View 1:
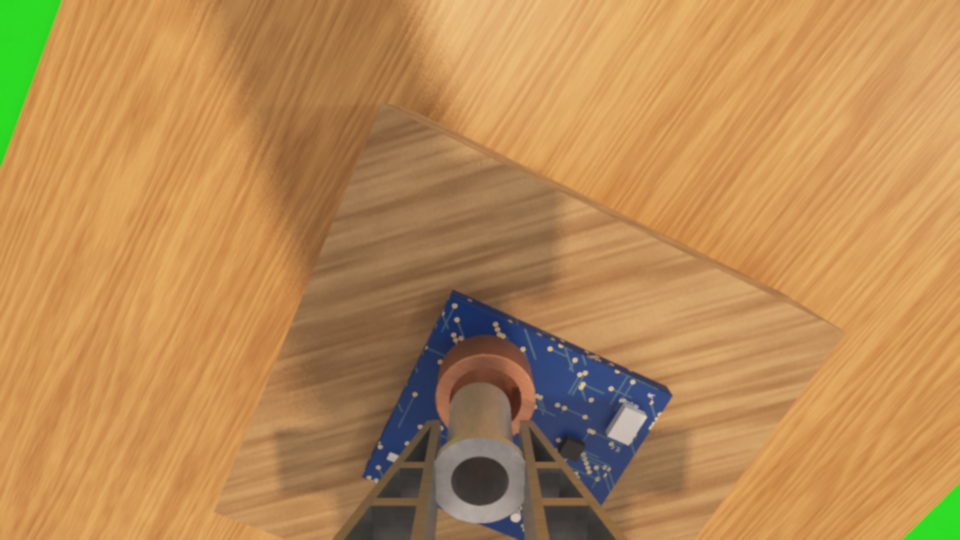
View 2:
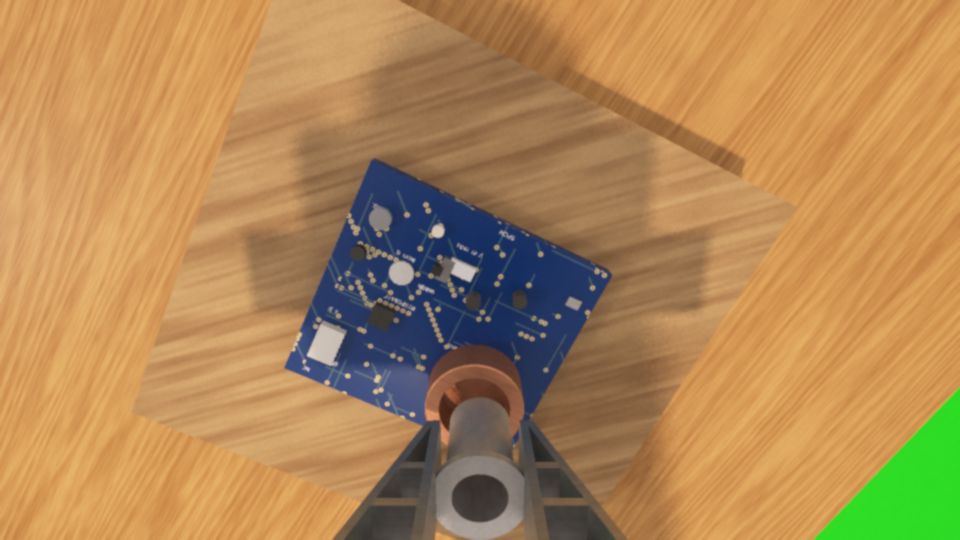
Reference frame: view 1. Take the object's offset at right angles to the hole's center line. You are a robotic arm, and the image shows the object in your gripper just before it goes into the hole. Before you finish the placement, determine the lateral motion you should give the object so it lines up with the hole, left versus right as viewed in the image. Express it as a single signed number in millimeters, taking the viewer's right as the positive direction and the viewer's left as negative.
+1.5 mm
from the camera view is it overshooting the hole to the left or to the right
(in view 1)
to the left
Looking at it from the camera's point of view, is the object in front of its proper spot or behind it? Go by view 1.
front
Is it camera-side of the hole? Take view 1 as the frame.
Yes.
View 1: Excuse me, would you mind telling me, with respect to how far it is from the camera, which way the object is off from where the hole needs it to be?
Too near the camera
